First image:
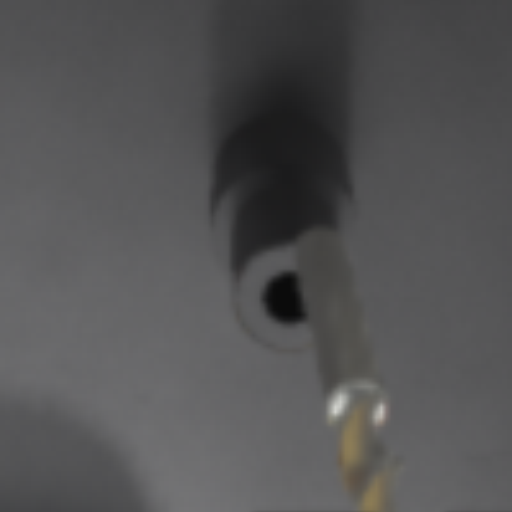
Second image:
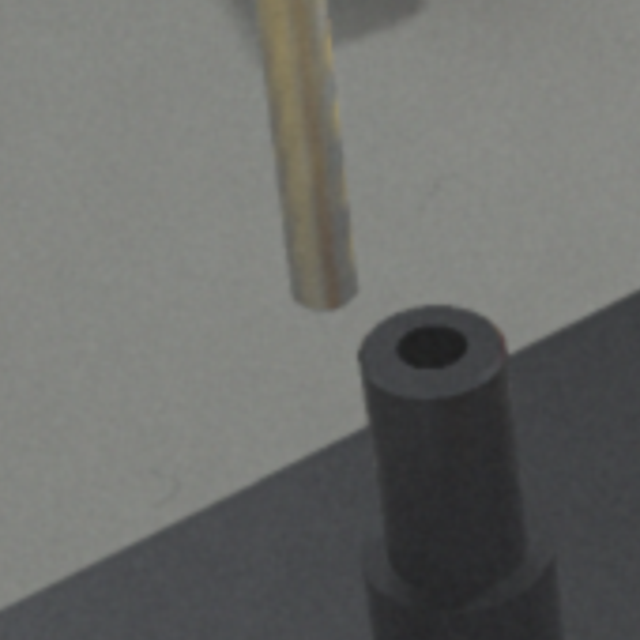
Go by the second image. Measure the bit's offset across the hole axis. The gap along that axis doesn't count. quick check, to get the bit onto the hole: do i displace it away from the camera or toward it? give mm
away from the camera, 2.5 mm
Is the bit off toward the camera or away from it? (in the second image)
toward
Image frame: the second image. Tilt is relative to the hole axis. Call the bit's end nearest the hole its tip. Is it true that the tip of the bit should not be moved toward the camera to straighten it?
Yes
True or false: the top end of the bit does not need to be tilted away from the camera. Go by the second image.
True
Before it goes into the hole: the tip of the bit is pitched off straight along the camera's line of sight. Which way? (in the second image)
Toward the lens
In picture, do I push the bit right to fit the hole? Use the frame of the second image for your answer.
Yes
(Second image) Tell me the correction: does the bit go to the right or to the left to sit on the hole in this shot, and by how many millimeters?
To the right, 6.8 millimeters
